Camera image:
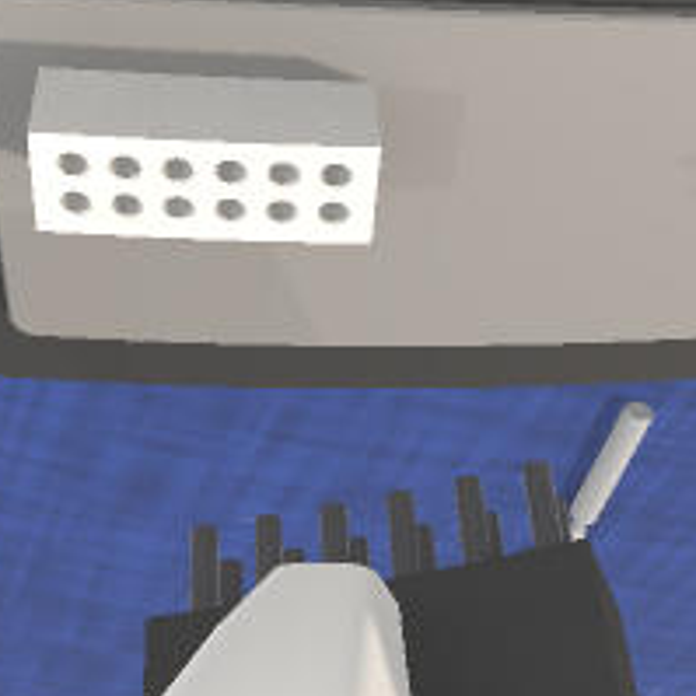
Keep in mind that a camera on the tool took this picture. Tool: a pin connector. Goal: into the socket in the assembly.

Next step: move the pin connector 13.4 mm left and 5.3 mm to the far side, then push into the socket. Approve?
Not yet. Roll the pin connector 21.4° clockwise, as seen from its rear end. Then make that move, and push it straight in.
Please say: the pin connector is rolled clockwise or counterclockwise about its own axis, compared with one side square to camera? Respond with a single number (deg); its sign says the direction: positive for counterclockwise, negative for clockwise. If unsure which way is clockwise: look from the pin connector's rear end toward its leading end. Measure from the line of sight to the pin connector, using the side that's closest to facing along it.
+15.7
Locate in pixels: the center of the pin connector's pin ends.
(377, 520)
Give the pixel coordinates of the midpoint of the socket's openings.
(203, 191)
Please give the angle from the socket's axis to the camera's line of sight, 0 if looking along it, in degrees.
44.3°
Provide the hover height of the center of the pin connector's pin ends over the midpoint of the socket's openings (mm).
41.1 mm
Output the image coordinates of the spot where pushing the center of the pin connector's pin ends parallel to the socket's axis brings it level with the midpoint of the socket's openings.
(342, 152)
